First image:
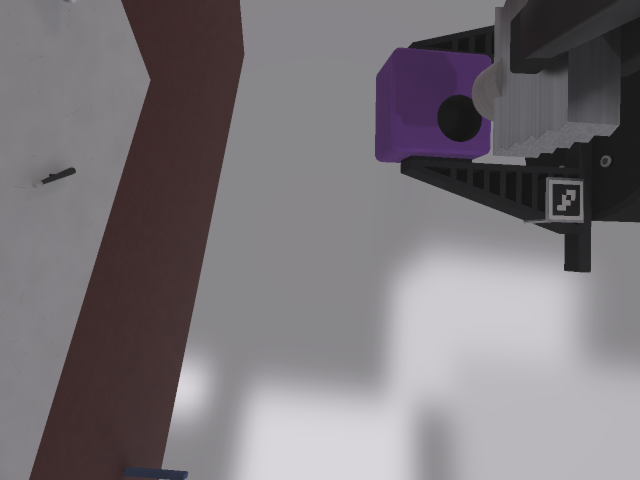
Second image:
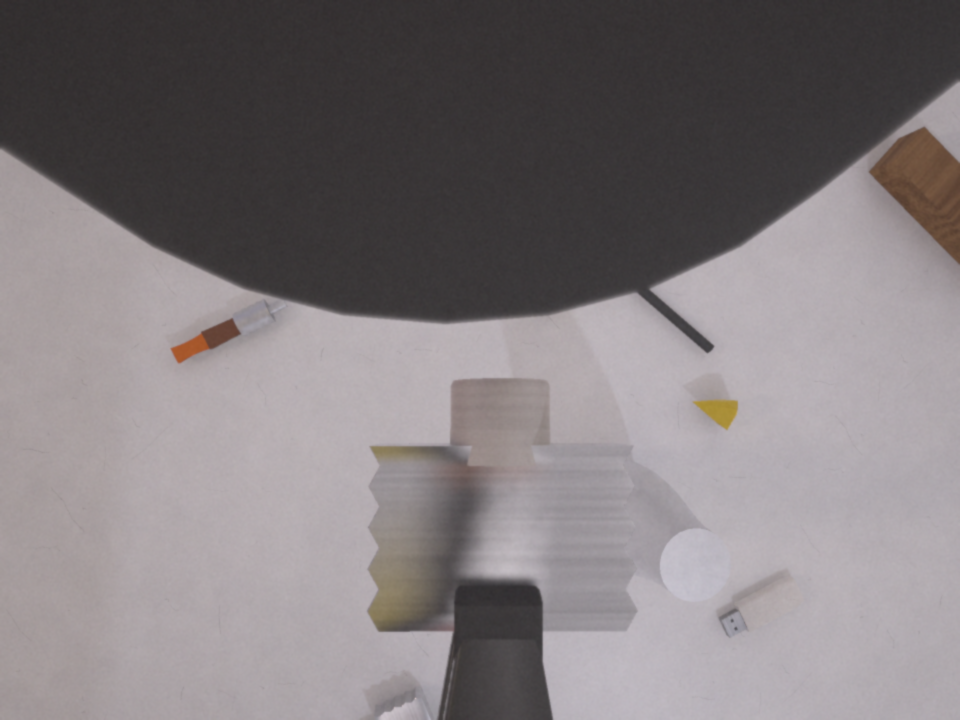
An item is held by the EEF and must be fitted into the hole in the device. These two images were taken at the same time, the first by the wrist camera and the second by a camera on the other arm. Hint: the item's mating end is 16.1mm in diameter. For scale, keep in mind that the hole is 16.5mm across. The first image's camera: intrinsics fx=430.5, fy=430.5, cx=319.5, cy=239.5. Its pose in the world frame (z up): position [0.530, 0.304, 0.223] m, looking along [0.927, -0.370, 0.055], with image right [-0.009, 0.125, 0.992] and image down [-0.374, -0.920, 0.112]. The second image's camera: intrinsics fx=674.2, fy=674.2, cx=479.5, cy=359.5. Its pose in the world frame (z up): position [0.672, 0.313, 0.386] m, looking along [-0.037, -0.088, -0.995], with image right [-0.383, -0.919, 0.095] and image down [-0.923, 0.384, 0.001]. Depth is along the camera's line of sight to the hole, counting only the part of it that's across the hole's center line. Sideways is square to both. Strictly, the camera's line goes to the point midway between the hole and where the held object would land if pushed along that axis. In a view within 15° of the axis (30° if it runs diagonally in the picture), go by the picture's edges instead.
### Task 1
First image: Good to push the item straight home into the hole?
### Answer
Yes. It's lined up and straight, so push it straight in.

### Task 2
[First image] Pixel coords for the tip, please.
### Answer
(495, 95)

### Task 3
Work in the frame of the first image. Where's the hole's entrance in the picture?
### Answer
(459, 118)

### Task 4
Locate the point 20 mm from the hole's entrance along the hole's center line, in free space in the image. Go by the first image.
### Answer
(490, 99)

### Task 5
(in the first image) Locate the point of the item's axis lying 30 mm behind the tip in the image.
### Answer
(569, 51)

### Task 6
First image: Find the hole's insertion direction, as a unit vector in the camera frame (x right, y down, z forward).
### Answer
[-0.15, 0.01, 0.99]

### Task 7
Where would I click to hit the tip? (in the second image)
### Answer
(499, 381)

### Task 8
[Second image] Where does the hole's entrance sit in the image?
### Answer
(500, 242)

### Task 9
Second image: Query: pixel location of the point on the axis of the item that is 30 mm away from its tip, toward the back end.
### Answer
(500, 570)

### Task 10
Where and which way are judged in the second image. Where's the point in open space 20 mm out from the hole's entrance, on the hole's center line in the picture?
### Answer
(500, 363)

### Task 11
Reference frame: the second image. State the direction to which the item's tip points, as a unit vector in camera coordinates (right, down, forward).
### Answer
[0.00, -1.00, 0.09]

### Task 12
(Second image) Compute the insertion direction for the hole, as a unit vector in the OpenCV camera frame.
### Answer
[0.00, -1.00, 0.09]

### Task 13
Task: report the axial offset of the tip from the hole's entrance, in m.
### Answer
0.0229 m

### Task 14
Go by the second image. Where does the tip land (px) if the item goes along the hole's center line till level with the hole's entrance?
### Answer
(499, 242)

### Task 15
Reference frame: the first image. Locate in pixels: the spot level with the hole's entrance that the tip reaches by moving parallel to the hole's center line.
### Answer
(459, 117)

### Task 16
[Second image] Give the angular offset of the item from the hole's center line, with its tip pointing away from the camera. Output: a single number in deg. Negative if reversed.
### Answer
0.2
